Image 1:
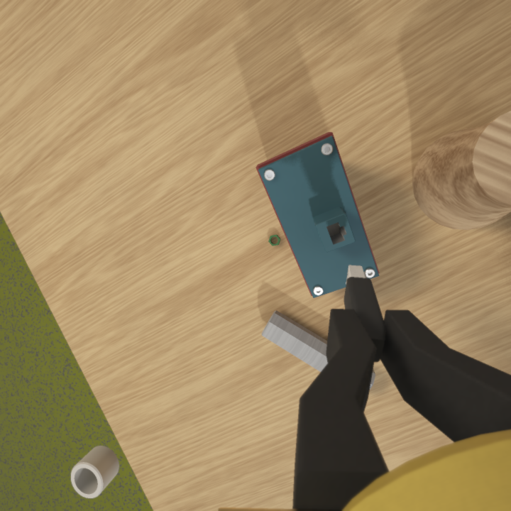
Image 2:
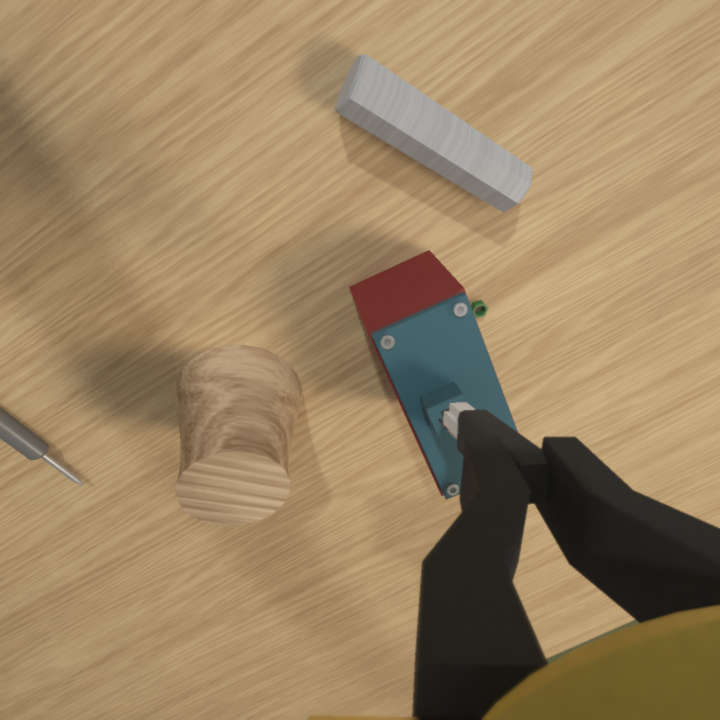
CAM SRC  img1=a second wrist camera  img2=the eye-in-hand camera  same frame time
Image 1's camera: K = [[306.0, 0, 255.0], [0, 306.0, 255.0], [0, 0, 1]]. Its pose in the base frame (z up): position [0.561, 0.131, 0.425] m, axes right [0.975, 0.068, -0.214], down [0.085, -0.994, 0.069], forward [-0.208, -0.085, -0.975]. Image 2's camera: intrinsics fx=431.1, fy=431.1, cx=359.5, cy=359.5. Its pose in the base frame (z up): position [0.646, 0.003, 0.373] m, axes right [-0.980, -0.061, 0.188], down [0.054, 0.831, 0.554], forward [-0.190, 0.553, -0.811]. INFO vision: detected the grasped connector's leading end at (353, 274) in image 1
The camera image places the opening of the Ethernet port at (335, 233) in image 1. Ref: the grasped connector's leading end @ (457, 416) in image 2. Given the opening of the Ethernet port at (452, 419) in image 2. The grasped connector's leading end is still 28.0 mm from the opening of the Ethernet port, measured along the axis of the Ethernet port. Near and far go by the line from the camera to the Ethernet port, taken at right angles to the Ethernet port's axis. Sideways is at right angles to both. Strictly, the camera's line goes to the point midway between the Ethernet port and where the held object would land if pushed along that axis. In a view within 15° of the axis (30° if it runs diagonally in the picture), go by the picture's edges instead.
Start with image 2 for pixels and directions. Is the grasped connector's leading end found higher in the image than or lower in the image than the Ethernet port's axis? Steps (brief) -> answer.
Leading end at (457, 416), Ethernet port at (452, 419)
Gap along the axis ≈ 28.0 mm
Pushed straight in, it lands at (440, 392)
Its miss has a component of 27.9 px toward the top of the picture
Scale that way ≈ 2.06 px/mm
Offset = 27.9 / 2.06 = 13.5 mm
So: higher
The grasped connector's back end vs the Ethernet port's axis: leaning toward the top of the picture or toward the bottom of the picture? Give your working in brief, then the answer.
Leading end at (457, 416)
50 mm back along its center line: (522, 475)
If it were straight, that would be at (505, 489)
The difference has a component of 13.1 px toward the top of the picture
At about 3.24 px/mm, that's 13.1 / 3.24 = 4.0 mm
Its back end leans asin(4.0 / 50) = 5° that way, so its leading end points toward the bottom of the picture
So: up
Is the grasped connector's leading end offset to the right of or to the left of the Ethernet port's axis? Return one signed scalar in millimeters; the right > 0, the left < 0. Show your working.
Leading end at (457, 416), Ethernet port at (452, 419)
Gap along the axis ≈ 28.0 mm
Pushed straight in, it lands at (440, 392)
Its miss has a component of 13.6 px to the left
Scale that way ≈ 2.18 px/mm
Offset = 13.6 / 2.18 = 6.2 mm
So: -6.2
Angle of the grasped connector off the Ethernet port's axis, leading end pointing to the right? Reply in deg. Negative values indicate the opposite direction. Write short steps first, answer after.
Leading end at (457, 416)
50 mm back along its center line: (522, 475)
If it were straight, that would be at (505, 489)
The difference has a component of 16.0 px to the right
At about 3.57 px/mm, that's 16.0 / 3.57 = 4.5 mm
Its back end leans asin(4.5 / 50) = 5° that way, so its leading end points to the left
So: -5
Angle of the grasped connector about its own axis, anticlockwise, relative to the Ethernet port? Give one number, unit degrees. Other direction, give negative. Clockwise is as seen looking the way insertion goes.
-25
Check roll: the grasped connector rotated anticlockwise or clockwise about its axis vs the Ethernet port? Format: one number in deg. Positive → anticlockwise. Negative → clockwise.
-25
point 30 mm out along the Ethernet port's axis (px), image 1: (345, 252)
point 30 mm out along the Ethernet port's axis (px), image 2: (472, 450)
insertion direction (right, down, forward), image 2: [-0.05, -0.27, 0.96]
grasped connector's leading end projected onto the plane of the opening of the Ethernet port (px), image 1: (343, 254)
